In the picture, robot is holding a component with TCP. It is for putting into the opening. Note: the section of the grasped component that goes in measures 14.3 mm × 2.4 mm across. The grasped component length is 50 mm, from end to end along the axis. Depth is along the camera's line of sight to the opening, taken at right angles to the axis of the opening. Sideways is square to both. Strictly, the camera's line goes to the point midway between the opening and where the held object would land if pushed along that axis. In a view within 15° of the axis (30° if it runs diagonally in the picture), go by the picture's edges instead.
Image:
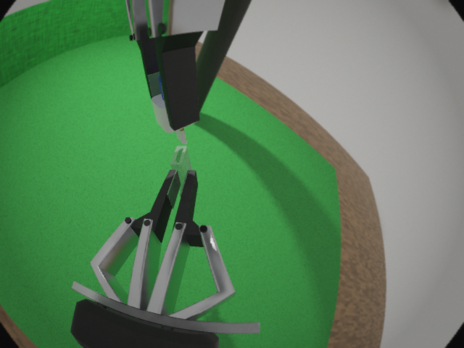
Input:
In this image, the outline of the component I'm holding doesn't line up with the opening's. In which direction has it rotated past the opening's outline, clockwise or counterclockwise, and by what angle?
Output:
Counterclockwise, 41°.
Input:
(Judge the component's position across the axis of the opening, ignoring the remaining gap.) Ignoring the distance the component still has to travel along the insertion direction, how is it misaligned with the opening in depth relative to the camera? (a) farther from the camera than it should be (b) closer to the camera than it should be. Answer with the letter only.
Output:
a
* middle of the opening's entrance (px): (178, 154)
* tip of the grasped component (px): (181, 140)
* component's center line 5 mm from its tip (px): (180, 134)
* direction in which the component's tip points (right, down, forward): [-0.02, 0.66, 0.75]
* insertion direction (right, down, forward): [-0.02, 0.66, 0.75]
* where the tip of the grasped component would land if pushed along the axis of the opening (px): (183, 150)
